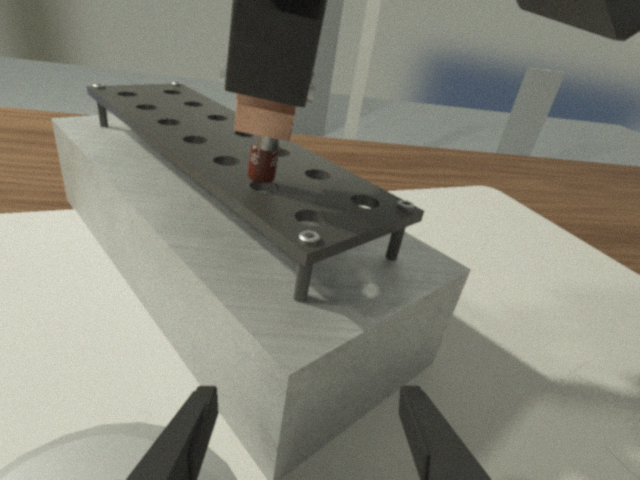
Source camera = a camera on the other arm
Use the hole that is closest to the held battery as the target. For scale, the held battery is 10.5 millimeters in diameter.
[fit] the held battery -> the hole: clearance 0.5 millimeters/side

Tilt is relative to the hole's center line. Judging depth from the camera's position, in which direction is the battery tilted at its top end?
Toward the camera's position
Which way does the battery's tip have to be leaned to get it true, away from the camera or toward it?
Toward
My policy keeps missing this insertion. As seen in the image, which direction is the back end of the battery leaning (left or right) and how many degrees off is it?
Right, 4 degrees
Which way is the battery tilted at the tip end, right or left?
Left
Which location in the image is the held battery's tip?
(260, 177)
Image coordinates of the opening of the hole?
(264, 186)
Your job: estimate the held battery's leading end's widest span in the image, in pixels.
27
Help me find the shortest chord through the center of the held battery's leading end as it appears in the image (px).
12
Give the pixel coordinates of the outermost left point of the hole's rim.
(249, 184)
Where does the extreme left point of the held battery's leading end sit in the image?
(247, 175)
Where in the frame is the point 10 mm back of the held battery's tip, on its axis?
(264, 153)
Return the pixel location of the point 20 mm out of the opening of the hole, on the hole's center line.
(268, 135)
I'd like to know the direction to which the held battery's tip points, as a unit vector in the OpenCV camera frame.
[-0.21, 0.79, 0.57]
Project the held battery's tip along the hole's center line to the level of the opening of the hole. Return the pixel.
(260, 185)
